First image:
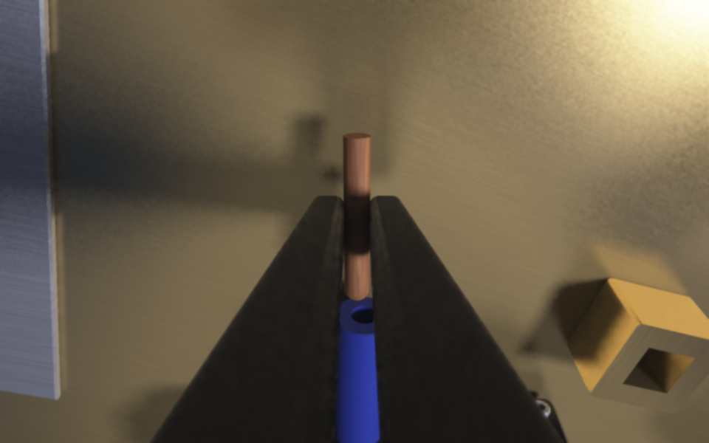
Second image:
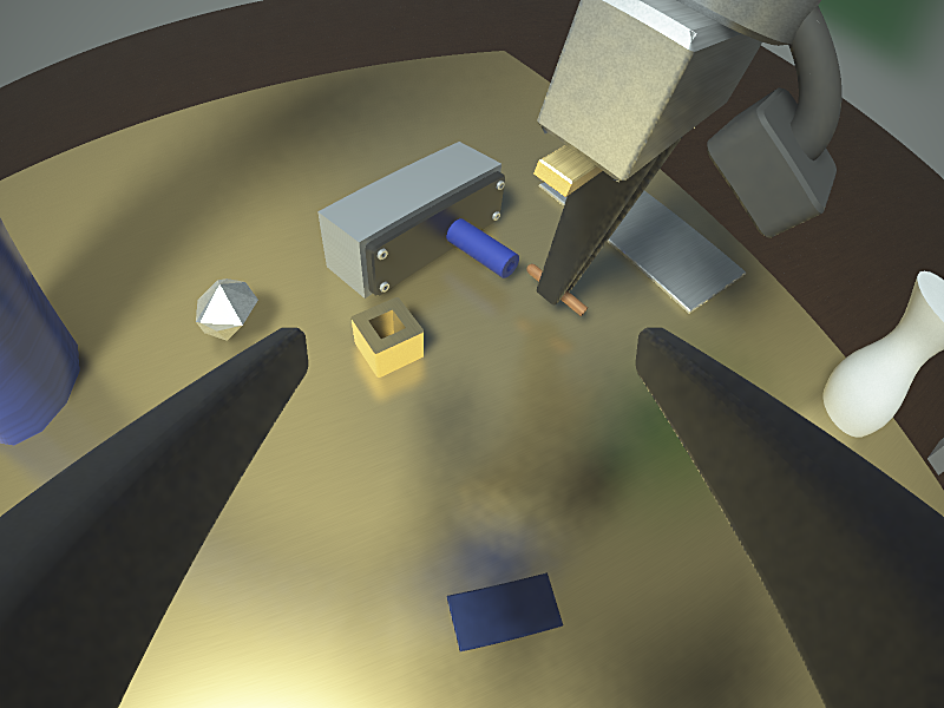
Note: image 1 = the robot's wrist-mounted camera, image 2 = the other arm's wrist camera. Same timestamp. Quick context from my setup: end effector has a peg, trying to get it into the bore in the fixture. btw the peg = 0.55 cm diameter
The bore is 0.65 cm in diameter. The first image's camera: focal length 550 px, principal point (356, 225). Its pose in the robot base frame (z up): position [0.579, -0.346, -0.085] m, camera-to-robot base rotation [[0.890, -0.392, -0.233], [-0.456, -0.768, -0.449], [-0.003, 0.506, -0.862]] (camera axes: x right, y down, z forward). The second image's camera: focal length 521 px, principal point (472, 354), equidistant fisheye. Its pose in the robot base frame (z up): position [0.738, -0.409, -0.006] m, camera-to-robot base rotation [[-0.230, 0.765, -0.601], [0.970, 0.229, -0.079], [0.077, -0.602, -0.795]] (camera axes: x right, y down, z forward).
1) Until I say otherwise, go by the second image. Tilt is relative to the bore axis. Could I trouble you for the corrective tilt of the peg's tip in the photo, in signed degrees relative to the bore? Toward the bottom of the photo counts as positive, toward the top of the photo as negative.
+5°
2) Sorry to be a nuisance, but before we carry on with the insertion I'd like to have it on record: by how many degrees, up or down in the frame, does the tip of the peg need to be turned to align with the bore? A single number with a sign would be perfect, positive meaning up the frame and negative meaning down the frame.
-5°
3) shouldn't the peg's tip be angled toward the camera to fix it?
no
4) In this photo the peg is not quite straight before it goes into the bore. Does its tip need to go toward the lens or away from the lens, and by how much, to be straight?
Away from the lens, 9°
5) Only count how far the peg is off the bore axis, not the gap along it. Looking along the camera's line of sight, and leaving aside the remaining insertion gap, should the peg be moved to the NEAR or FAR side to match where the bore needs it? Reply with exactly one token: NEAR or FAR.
FAR
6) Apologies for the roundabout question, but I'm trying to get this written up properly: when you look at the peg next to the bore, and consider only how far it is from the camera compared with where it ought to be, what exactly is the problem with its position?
It's too close to the camera
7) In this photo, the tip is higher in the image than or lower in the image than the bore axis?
higher
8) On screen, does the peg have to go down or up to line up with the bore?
Down
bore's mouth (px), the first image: (364, 314)
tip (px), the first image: (356, 298)
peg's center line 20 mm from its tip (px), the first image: (356, 213)
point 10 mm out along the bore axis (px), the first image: (366, 280)
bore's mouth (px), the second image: (510, 266)
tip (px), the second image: (528, 266)
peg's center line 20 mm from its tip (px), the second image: (558, 291)
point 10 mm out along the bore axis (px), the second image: (525, 276)
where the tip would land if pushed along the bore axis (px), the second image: (514, 257)
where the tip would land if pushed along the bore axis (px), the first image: (355, 329)
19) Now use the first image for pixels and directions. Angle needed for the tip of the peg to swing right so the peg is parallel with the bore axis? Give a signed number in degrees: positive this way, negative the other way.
-3
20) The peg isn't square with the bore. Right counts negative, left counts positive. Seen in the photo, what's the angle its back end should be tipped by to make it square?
-3°
